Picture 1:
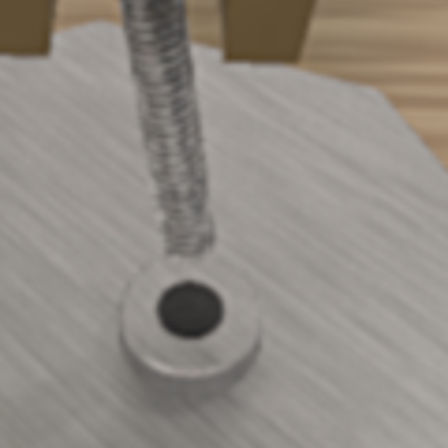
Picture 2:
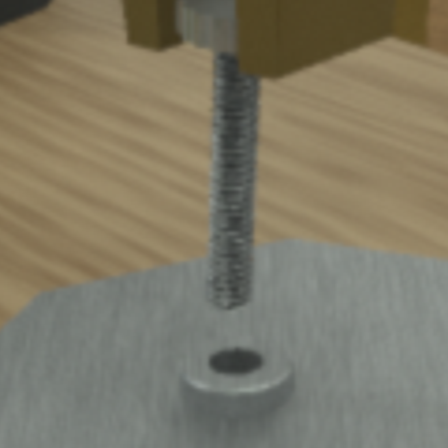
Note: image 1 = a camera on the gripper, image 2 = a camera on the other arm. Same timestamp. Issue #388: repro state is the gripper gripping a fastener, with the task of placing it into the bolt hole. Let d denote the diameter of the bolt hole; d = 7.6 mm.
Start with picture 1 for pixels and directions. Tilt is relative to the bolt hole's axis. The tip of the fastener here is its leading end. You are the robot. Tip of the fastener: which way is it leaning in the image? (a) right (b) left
a

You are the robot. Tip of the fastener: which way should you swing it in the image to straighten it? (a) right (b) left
b

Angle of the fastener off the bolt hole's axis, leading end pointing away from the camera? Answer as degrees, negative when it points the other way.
-1

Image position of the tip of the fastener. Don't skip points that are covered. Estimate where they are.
[188, 242]

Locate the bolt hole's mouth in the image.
[190, 309]

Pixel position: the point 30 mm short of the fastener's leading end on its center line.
[154, 19]

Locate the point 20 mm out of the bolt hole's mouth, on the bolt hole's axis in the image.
[190, 183]

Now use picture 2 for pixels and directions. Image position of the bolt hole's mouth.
[236, 361]

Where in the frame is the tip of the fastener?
[229, 302]

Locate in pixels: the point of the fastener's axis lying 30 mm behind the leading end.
[236, 93]

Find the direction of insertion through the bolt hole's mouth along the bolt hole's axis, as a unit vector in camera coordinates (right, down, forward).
[0.10, 0.83, 0.55]

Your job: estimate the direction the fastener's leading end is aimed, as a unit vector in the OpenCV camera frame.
[0.05, 0.78, 0.62]

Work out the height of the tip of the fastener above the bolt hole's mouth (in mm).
10 mm

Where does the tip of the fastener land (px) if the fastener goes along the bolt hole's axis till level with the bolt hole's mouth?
[230, 365]

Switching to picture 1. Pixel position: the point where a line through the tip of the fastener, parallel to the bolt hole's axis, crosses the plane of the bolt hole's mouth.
[188, 300]

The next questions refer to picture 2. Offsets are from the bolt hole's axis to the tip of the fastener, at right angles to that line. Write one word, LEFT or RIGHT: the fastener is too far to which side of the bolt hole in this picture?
LEFT

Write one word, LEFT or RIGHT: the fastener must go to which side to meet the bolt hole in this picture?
RIGHT
